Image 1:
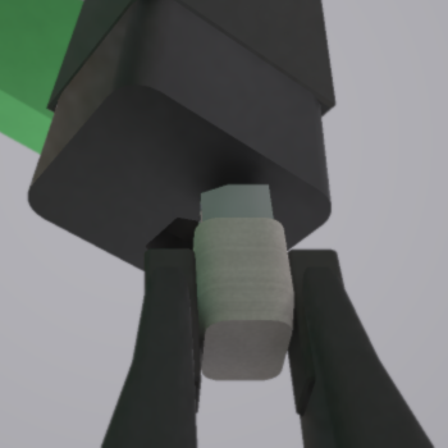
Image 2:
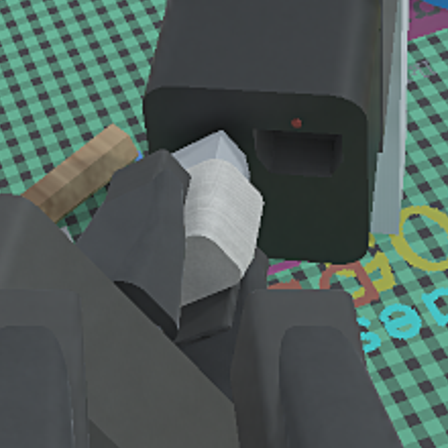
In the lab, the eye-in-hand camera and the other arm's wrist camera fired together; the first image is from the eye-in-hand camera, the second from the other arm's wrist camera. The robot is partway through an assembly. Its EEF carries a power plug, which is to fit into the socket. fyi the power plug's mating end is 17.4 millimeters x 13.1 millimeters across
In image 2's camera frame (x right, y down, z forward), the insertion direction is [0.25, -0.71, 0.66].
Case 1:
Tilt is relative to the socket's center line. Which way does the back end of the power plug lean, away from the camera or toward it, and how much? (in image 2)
Toward the camera, 7 degrees.

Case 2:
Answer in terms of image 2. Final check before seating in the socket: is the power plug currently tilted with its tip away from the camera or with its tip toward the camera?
It is tilted with its tip 7° away from the camera.

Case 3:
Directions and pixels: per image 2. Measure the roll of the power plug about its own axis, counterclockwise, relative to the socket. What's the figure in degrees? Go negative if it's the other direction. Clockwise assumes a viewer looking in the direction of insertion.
34

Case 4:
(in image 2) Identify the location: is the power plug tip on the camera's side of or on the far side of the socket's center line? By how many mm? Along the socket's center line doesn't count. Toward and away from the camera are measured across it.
Far side, 4.3 mm

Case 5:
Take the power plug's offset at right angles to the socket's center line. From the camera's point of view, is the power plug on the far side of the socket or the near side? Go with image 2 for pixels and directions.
The far side

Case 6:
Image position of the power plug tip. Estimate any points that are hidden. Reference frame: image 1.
(231, 212)

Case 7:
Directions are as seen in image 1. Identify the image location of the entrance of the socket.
(185, 245)

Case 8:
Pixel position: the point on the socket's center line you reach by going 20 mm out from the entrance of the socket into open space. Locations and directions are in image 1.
(178, 320)

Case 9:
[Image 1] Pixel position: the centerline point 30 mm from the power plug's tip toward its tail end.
(244, 345)

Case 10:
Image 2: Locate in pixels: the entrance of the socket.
(298, 153)

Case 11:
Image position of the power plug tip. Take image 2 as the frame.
(207, 165)

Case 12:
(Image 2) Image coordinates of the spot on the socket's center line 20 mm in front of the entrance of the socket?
(287, 229)

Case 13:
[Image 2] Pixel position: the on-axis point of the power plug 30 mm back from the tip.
(184, 267)

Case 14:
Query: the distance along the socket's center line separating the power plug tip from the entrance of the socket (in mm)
3.8 mm

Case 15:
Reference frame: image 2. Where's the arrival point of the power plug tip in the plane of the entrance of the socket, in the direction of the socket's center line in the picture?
(210, 152)

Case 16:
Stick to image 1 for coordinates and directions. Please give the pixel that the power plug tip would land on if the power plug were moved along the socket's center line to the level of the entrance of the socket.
(231, 198)

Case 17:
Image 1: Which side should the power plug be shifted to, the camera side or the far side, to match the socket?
The far side, 15.7 mm.

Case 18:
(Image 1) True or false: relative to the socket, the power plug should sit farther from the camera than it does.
True
